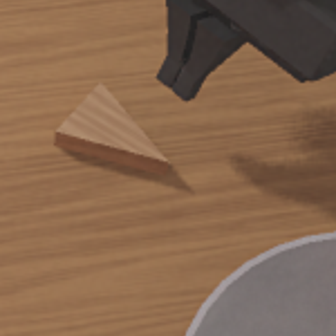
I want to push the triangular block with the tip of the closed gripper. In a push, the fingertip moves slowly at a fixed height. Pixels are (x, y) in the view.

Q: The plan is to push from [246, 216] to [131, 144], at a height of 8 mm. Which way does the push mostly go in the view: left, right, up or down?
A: left

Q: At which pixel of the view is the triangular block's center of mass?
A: [106, 131]

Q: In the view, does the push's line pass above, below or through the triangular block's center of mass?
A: Through it

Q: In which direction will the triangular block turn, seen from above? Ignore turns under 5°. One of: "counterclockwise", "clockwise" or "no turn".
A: no turn
